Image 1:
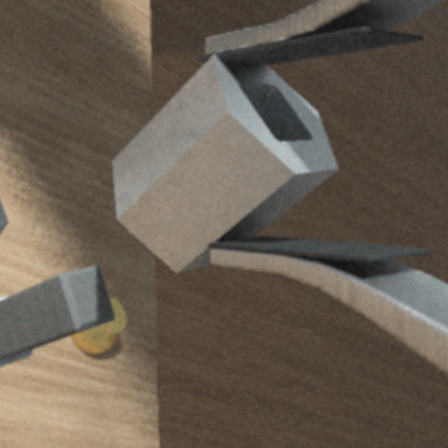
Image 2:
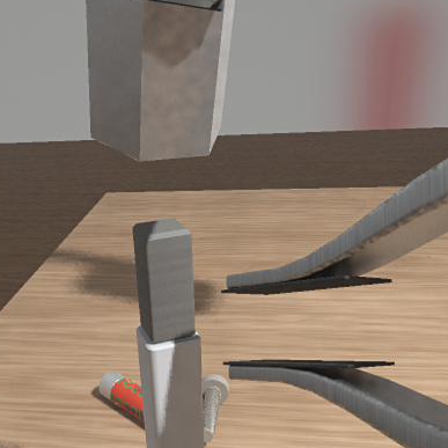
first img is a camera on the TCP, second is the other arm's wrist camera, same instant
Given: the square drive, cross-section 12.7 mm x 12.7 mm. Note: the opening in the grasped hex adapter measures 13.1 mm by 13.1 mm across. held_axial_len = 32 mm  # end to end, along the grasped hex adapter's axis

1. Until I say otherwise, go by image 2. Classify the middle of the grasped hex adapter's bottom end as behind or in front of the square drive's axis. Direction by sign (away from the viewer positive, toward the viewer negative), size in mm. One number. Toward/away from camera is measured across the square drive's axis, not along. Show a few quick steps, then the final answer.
Image 2: leading end at (157, 133), square drive at (161, 226)
Image 1: leading end at (167, 212), square drive at (91, 295)
Let g be the gap along the axis, d the offset away from image 2's camera, and s the offset to the right in image 2
s ≈ 0.5 mm
In image 2 it looks 20.5 mm out along the axis: 0.95 g + 0.31 d = 20.5
In image 1 it looks -9.8 mm across the axis (down is positive): 0.93 d - 0.36 s = -9.8
Solving: g = 25.0 mm, d = -10.3 mm
=> -10.3
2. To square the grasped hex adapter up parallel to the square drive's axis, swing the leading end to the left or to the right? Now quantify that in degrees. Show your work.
Leading end at (157, 133)
20 mm back along its center line: (161, 37)
If it were straight, that would be at (151, 34)
The difference has a component of 9.5 px to the right
At about 4.87 px/mm, that's 9.5 / 4.87 = 2.0 mm
Its tail end leans asin(2.0 / 20) = 6° that way, so its leading end points to the left
=> Right, 6°
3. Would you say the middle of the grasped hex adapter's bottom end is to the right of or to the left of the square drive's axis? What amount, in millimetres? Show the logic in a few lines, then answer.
Leading end at (157, 133), square drive at (161, 226)
Gap along the axis ≈ 24.8 mm
Pushed straight on, it lands at (163, 238)
Its miss has a component of 1.9 px to the right
Scale that way ≈ 3.98 px/mm
Offset = 1.9 / 3.98 = 0.5 mm
=> Right, 0.5 mm
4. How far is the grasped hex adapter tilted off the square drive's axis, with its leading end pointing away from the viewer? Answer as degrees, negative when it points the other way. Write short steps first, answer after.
If it were straight, the grasped hex adapter would be seen about 81° from end-on
It's seen about 67° from end-on
Its tail end leans 81 - 67 = 14° toward the viewer, so its leading end points away from the viewer
=> +14
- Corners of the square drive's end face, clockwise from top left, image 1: (66, 276), (100, 268), (115, 314), (82, 325)
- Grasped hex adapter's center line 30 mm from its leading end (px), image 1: (268, 119)
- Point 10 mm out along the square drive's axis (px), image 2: (158, 187)
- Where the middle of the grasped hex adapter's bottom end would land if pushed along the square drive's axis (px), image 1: (84, 249)
